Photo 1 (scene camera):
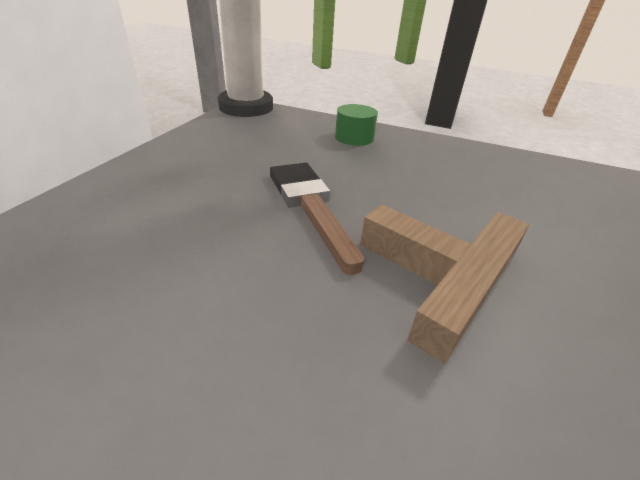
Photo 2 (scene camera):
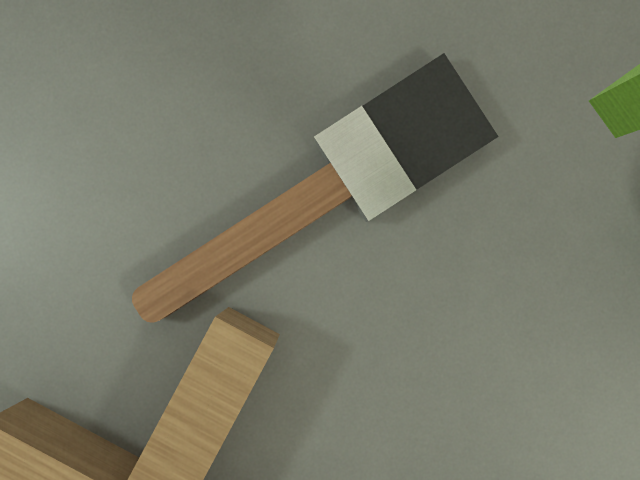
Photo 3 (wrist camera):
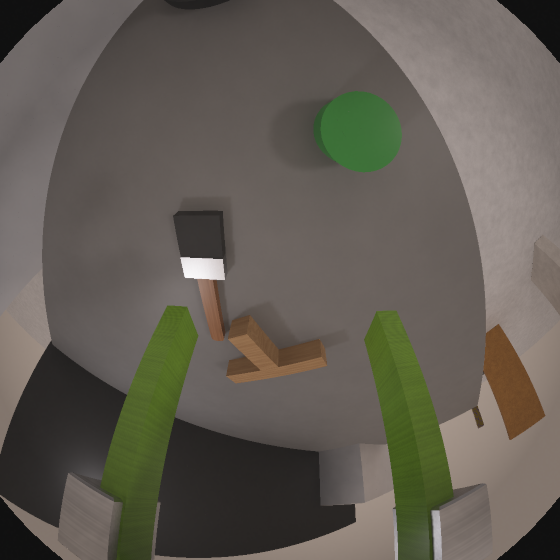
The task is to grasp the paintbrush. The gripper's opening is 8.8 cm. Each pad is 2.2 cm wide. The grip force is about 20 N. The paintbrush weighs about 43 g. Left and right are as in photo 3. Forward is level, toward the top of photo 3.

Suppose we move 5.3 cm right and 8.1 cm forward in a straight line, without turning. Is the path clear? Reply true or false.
true
